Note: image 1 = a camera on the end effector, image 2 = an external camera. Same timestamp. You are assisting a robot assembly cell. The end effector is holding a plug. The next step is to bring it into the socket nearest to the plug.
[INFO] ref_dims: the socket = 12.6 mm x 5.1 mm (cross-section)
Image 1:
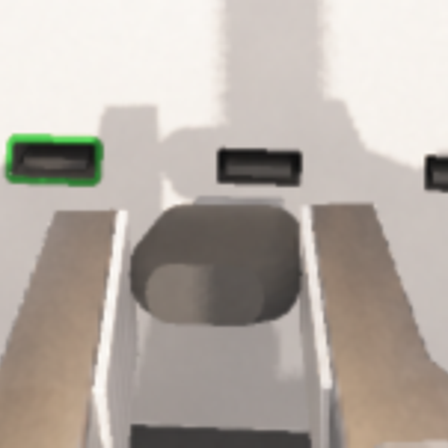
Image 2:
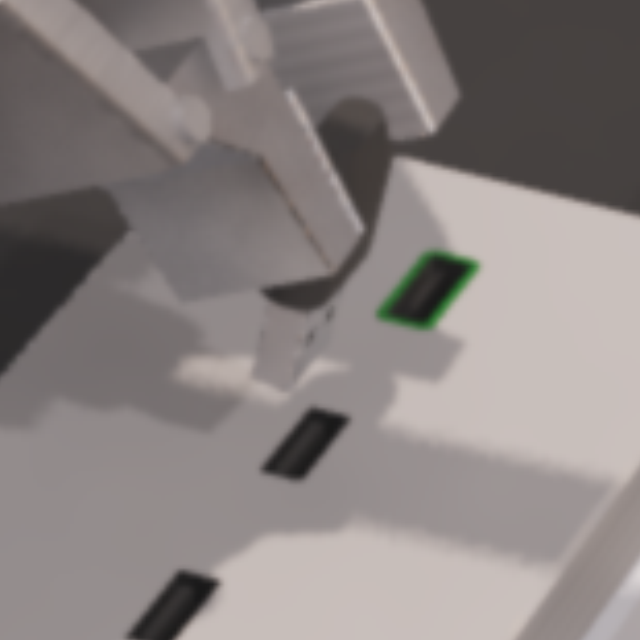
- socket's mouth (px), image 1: (259, 167)
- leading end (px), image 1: (239, 214)
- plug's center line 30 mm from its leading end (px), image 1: (204, 293)
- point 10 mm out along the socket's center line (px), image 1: (262, 198)
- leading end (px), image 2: (289, 361)
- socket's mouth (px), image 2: (306, 444)
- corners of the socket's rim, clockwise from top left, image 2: (310, 405), (353, 416), (301, 483), (257, 471)
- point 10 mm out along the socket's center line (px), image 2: (302, 368)
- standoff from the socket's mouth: 8.1 mm
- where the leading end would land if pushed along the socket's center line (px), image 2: (292, 422)
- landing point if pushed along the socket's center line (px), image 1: (239, 187)
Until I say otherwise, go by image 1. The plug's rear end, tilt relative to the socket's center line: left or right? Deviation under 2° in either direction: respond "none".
left
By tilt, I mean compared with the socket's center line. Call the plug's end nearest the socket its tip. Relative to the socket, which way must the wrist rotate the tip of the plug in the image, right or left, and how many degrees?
Left, 7 degrees
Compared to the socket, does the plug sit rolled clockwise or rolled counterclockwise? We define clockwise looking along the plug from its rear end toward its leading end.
counterclockwise
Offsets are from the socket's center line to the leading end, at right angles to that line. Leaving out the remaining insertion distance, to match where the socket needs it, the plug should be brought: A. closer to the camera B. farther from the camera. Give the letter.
A
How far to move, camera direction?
2.7 mm toward the camera.
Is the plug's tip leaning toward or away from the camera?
It's leaning away from the camera.
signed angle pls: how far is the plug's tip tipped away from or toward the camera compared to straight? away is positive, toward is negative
+12°
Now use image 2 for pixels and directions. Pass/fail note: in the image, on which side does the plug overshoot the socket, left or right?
Left
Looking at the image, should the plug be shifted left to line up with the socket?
No
